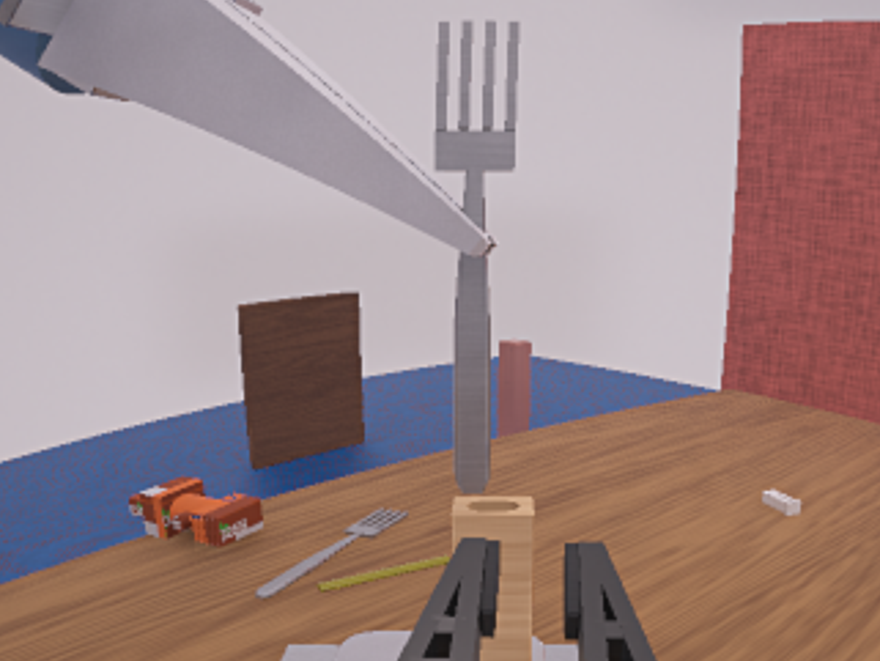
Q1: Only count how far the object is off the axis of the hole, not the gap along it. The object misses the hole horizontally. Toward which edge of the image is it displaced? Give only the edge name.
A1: left
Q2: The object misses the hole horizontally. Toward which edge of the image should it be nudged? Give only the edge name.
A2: right
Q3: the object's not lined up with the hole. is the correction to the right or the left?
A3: to the right
